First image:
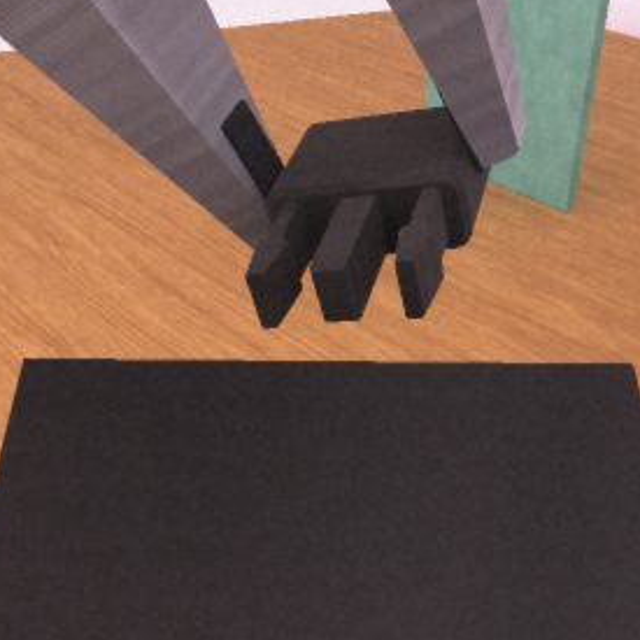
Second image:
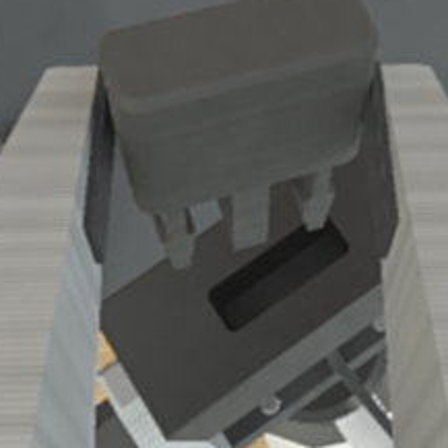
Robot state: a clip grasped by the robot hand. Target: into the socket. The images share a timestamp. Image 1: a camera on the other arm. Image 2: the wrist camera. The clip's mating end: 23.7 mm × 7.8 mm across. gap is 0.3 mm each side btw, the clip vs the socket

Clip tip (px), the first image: [334, 296]
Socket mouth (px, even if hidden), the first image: [343, 441]
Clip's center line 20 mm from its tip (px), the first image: [369, 214]
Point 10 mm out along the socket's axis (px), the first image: [342, 372]
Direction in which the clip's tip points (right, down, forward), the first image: [-0.20, 0.73, -0.66]
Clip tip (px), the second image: [242, 223]
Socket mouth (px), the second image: [278, 271]
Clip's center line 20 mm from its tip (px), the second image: [241, 145]
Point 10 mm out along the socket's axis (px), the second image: [271, 259]
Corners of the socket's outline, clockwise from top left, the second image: [203, 293], [323, 209], [353, 249], [231, 336]
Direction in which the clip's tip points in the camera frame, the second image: [-0.04, 0.55, 0.83]
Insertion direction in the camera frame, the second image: [0.09, 0.34, 0.94]
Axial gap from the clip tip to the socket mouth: 0.0259 m
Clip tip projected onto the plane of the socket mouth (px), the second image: [263, 260]
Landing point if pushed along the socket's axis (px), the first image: [334, 459]

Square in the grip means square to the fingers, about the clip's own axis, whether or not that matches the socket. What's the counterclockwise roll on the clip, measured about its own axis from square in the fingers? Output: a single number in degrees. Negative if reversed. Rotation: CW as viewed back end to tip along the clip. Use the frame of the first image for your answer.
17

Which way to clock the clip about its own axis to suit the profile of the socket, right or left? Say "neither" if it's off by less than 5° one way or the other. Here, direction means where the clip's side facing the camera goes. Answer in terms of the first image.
Right

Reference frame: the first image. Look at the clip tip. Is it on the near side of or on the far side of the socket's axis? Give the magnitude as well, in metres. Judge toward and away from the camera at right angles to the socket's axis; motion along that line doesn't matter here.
0.0030 m to the far side

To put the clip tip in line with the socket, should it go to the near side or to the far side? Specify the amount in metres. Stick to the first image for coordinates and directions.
0.0030 m to the near side

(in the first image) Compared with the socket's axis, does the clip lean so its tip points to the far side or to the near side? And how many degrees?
7° to the near side

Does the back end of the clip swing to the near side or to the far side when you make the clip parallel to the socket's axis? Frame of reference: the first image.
Near side

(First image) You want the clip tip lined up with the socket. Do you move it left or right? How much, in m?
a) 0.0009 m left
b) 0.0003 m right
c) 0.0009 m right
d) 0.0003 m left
c

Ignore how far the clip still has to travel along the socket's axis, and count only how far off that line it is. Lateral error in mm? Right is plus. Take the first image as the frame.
-0.9 mm

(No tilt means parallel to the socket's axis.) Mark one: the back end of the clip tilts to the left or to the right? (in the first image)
right

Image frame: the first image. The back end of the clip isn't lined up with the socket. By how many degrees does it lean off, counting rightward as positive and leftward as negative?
+14°

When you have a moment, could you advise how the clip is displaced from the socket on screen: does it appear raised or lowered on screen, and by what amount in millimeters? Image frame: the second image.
Raised, 1.9 mm

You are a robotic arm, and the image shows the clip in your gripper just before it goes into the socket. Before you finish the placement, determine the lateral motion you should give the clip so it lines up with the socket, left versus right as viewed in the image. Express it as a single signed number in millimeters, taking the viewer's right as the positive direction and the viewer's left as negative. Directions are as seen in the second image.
+2.4 mm
